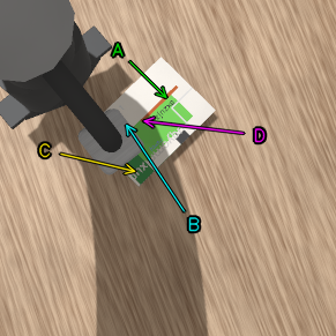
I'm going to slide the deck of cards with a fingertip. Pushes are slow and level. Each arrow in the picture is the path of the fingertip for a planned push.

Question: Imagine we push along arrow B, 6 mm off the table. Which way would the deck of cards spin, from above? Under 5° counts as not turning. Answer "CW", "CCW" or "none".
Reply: CW
